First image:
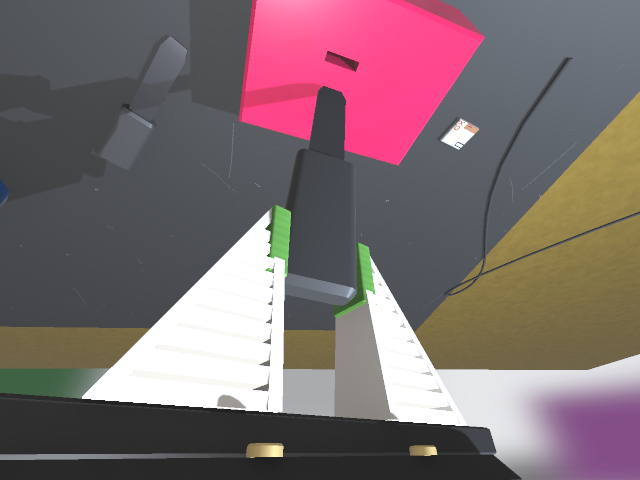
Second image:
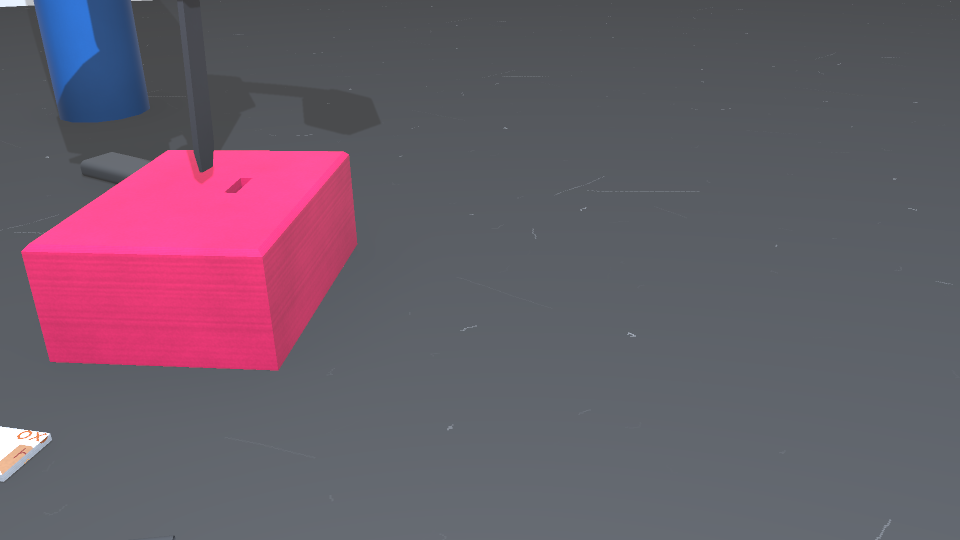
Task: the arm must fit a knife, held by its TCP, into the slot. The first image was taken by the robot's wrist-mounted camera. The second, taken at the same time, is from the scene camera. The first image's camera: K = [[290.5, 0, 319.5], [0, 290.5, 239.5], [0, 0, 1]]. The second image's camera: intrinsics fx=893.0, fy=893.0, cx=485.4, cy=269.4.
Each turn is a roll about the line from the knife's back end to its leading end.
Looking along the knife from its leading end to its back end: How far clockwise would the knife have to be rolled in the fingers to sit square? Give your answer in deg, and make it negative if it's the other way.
-19

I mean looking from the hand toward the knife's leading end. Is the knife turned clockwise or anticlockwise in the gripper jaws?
anticlockwise

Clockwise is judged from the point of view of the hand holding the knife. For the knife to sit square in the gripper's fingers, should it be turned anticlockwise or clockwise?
clockwise

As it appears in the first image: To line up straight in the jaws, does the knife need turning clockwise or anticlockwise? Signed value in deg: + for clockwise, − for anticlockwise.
+19
